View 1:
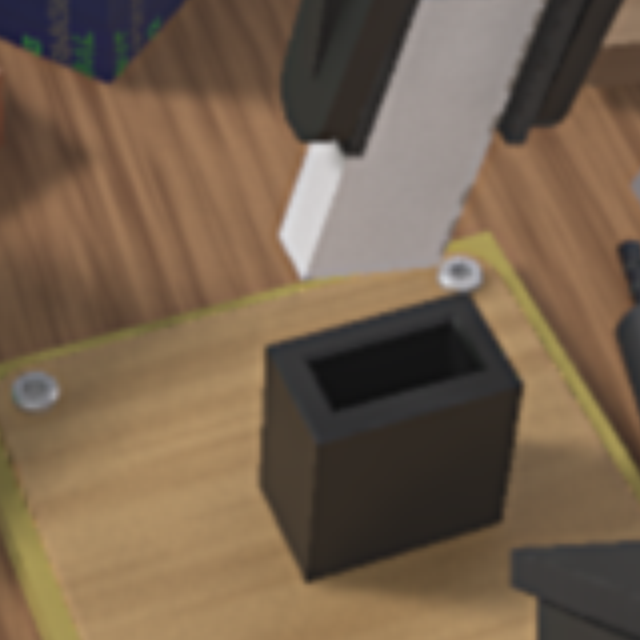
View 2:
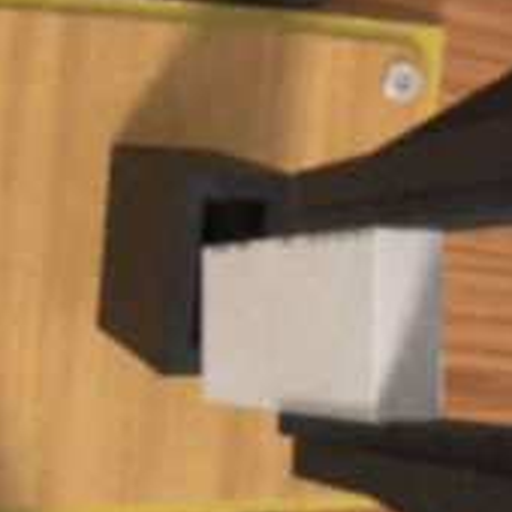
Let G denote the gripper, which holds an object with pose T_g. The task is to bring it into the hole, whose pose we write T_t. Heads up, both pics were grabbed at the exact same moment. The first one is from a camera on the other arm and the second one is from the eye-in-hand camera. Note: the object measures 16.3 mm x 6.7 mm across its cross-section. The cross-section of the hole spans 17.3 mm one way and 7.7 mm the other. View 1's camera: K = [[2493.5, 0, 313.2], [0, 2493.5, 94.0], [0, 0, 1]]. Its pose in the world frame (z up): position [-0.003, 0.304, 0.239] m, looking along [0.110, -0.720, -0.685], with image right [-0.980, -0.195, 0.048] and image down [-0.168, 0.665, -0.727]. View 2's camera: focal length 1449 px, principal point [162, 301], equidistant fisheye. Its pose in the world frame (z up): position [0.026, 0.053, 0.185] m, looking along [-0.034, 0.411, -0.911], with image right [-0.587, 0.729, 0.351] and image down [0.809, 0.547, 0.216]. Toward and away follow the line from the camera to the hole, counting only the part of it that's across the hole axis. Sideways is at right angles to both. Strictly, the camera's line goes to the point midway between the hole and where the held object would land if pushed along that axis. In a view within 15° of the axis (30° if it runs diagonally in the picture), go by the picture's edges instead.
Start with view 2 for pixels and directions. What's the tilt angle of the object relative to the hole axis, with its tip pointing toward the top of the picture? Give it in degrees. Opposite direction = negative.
-12
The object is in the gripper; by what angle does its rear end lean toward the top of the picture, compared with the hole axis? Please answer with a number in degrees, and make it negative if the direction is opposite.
12
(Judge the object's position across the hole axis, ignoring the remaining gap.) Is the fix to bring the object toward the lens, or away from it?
Away from the lens, 3.6 mm.
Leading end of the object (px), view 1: [359, 251]
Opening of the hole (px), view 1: [394, 362]
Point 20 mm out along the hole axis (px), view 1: [408, 235]
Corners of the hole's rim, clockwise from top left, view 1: [307, 357], [452, 317], [481, 366], [334, 409]
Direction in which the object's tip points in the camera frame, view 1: [-0.26, 0.76, 0.60]
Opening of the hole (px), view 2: [230, 275]
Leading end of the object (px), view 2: [231, 324]
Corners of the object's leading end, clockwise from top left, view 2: [202, 248], [259, 249], [258, 399], [202, 400]
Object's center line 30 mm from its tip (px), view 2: [368, 325]
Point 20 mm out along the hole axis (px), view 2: [305, 314]
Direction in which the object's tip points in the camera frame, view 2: [-0.36, 0.01, 0.93]
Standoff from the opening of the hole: 13.2 mm
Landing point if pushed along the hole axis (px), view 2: [186, 298]
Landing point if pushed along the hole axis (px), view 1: [352, 334]
